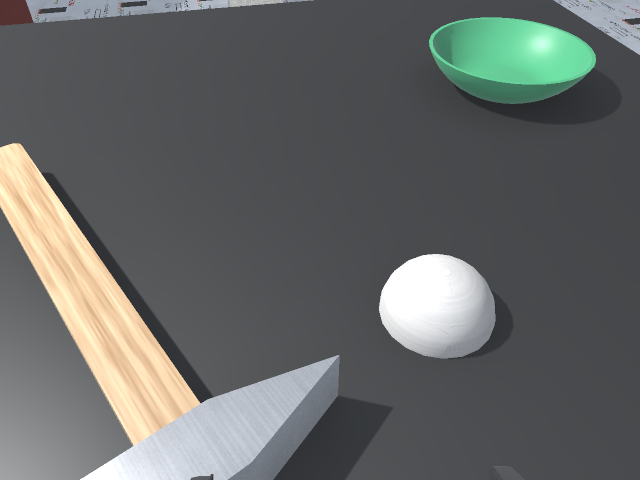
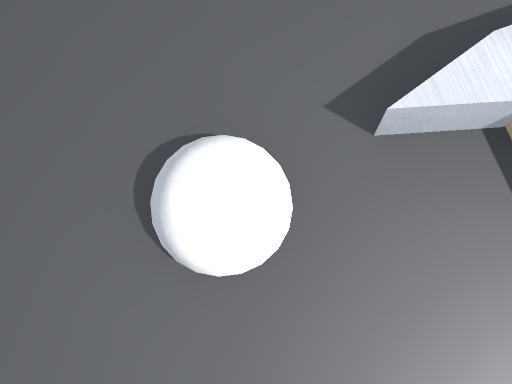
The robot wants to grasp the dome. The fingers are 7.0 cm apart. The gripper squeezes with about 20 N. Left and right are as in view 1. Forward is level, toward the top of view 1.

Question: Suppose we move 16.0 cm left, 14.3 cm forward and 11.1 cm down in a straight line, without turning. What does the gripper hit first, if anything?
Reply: The hammer
